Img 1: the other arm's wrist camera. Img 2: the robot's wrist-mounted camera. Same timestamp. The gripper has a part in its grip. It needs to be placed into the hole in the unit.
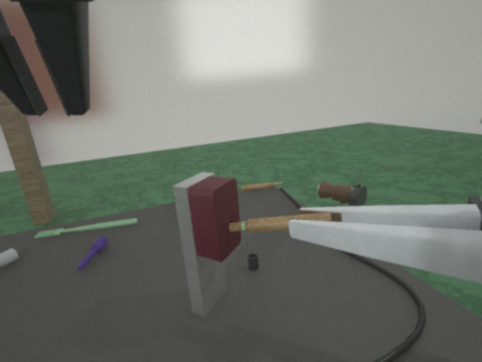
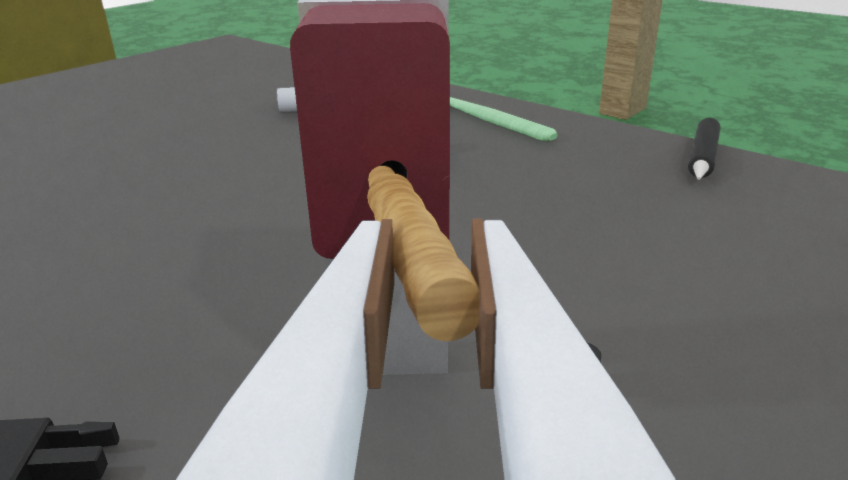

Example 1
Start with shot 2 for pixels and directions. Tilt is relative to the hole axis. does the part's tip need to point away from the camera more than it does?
no

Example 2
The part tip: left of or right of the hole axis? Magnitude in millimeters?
2.6 mm left

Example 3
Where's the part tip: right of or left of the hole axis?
left

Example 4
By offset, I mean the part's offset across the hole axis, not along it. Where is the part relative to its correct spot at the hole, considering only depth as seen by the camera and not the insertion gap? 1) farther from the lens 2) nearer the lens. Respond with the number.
1

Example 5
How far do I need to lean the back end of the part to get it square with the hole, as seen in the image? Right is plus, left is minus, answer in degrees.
-8.3°

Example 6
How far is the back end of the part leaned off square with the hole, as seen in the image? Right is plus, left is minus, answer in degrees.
8.3°

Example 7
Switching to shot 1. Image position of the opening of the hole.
(231, 224)

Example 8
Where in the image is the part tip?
(230, 227)

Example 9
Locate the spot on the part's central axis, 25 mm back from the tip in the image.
(257, 225)

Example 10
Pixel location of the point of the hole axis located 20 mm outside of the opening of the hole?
(251, 228)

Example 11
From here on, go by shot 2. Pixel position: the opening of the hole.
(392, 174)

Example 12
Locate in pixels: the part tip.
(382, 179)

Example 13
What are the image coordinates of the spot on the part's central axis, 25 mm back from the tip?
(395, 204)

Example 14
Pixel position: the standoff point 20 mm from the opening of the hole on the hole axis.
(390, 208)

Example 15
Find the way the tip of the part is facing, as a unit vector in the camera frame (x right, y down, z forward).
[-0.18, -0.32, 0.93]

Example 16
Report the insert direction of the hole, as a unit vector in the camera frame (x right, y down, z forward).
[-0.02, -0.49, 0.87]

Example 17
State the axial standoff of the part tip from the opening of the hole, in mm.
1.0

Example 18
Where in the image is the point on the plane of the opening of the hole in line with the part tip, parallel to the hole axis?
(382, 177)

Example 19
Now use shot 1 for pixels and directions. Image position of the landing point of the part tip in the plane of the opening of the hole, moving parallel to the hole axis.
(229, 226)
